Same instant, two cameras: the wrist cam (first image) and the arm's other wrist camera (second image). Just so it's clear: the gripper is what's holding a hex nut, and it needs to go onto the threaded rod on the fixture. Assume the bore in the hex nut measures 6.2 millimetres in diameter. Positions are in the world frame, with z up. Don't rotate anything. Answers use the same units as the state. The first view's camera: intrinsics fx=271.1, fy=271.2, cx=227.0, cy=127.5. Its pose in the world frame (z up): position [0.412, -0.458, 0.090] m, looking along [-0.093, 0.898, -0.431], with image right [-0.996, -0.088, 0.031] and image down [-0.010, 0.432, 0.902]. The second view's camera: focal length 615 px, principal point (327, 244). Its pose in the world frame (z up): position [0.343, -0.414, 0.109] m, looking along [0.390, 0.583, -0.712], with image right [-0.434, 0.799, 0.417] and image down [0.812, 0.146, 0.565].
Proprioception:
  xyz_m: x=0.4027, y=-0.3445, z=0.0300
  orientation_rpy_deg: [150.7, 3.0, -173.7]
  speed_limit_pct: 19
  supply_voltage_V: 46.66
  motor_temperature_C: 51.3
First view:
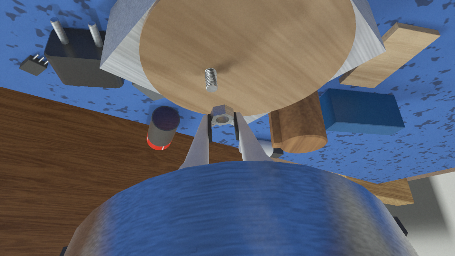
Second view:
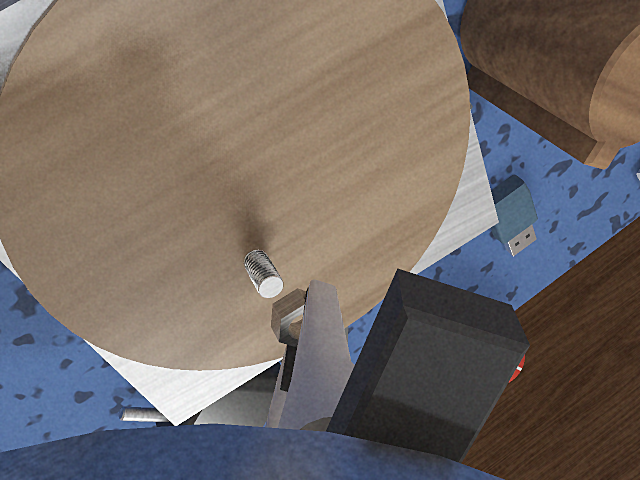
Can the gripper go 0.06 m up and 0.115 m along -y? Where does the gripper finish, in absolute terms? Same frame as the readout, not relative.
x=0.4027, y=-0.4595, z=0.0900
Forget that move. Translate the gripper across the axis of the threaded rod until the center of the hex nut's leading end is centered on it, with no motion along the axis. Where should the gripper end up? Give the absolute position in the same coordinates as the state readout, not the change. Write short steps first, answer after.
Now at x=0.4027, y=-0.3445, z=0.0300
Move by x=0.0038, y=0.0015, z=0.0003
x: 0.4027 + 0.0038 = 0.4065
y: -0.3445 + 0.0015 = -0.3430
z: 0.0300 + 0.0003 = 0.0303
Answer: x=0.4065, y=-0.3430, z=0.0303
